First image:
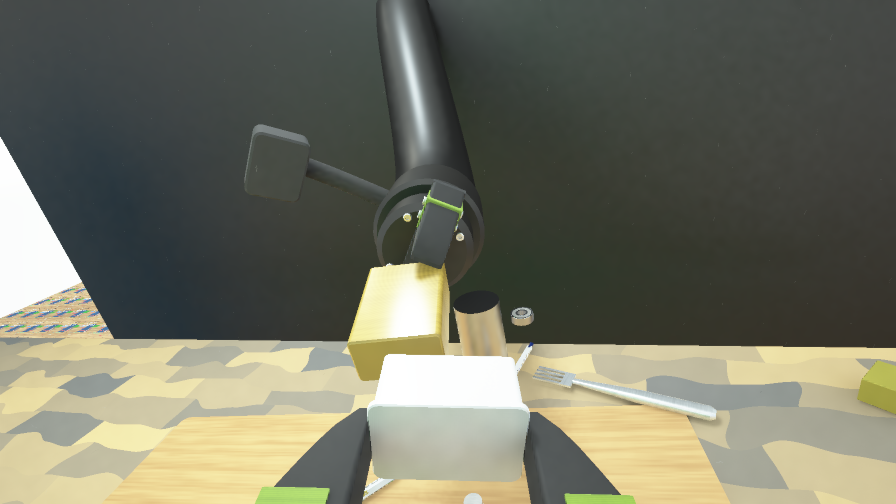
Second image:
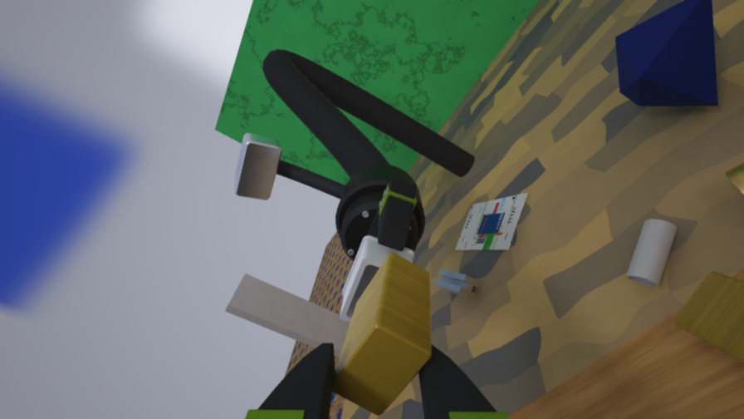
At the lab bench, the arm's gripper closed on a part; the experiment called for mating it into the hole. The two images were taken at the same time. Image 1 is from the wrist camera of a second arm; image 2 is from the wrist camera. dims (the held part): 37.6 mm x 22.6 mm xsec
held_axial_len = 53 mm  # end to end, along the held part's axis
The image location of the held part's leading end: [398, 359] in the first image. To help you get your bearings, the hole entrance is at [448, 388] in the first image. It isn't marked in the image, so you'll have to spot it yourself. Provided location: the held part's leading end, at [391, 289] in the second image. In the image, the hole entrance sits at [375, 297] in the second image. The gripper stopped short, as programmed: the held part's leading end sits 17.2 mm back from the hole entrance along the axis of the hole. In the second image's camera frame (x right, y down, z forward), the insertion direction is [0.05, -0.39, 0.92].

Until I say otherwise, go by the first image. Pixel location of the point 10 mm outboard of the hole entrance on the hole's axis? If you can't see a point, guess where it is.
[449, 369]

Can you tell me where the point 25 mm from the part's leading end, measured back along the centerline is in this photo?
[404, 318]

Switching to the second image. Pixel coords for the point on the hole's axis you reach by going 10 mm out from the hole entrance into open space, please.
[374, 309]

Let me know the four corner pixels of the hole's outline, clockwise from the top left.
[366, 263], [408, 277], [383, 328], [345, 316]

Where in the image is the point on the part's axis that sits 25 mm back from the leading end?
[386, 322]

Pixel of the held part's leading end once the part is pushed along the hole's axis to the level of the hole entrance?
[391, 270]

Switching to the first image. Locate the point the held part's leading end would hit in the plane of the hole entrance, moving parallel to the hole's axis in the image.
[392, 391]

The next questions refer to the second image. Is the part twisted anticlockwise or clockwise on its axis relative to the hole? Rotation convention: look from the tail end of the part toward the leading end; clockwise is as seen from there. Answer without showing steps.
clockwise

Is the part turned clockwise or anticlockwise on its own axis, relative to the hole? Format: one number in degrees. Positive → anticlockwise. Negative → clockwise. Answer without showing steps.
-9

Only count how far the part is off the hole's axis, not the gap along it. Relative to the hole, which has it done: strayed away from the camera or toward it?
toward

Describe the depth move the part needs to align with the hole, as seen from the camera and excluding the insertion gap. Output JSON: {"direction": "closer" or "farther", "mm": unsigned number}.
{"direction": "farther", "mm": 18.6}

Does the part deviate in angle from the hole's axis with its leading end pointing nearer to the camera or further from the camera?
further

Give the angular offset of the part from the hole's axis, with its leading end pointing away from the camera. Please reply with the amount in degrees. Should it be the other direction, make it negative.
2

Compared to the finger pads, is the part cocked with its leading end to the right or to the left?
right

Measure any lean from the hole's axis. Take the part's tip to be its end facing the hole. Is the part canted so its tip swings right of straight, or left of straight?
Right

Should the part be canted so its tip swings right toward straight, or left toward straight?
Left

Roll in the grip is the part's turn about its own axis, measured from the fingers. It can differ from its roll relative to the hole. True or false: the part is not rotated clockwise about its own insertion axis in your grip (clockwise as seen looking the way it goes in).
False

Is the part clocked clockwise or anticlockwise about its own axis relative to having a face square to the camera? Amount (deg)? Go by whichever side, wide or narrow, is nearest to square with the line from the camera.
22° clockwise
